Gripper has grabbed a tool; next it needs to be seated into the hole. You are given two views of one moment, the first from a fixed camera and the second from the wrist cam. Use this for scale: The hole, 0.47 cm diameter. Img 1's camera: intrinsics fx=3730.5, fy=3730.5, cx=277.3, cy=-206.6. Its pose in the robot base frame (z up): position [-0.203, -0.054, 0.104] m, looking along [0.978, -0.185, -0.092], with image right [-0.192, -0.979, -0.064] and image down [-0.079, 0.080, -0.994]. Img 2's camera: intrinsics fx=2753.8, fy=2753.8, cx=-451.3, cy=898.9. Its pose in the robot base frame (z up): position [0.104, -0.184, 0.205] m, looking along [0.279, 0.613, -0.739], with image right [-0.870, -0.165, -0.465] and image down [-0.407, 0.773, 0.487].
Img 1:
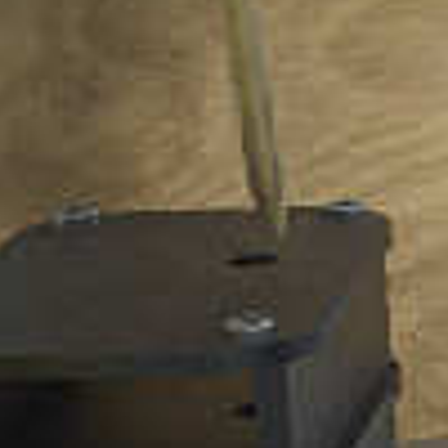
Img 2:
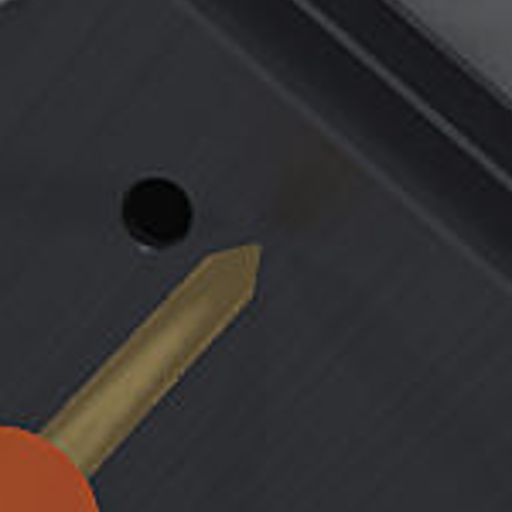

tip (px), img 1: [278, 245]
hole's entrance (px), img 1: [250, 259]
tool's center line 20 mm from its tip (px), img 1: [244, 33]
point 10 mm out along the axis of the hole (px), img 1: [244, 155]
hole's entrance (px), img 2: [155, 215]
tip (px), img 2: [256, 247]
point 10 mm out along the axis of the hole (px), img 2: [108, 262]
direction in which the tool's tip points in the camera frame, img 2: [0.52, -0.53, 0.67]
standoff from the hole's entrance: 3 mm
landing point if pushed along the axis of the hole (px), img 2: [267, 234]
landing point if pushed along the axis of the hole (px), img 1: [280, 274]
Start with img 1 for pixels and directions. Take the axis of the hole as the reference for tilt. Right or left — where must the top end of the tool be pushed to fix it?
It must be pushed to the right.
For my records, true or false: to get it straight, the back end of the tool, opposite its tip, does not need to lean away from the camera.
True
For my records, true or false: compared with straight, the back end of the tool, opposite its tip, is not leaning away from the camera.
False
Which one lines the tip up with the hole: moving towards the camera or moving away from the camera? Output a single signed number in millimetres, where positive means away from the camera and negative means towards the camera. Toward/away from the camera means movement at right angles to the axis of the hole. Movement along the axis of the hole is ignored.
7
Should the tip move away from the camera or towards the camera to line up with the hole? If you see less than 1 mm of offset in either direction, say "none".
away
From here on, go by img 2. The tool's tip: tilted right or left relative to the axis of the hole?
right
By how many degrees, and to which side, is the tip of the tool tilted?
4° to the right
